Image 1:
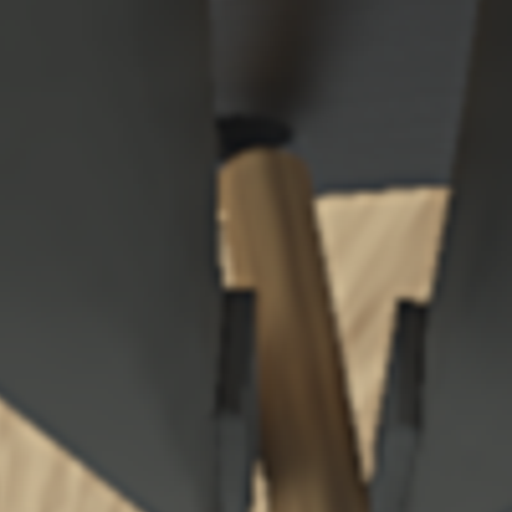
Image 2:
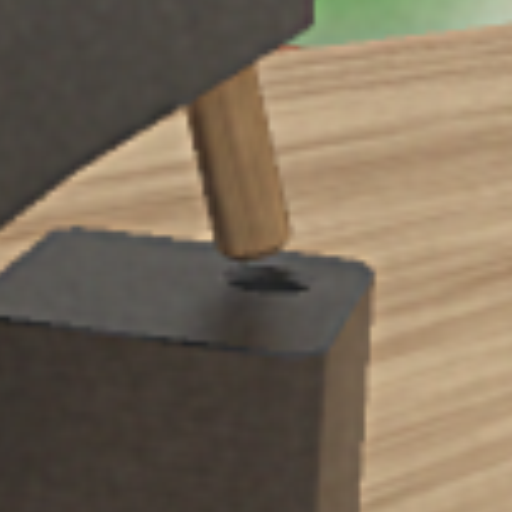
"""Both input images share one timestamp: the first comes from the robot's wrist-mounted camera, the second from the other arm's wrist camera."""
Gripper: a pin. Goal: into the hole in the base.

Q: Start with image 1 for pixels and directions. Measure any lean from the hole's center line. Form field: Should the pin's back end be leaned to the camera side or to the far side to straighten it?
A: The back end should be leaned 11° to the far side.

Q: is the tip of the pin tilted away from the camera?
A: yes

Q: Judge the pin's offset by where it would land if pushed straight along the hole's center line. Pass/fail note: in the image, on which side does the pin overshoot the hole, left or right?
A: Right

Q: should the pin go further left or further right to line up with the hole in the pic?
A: further left

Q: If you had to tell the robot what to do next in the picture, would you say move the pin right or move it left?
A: I'd say move it left.

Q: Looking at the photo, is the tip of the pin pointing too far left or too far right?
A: It's pointing too far left.
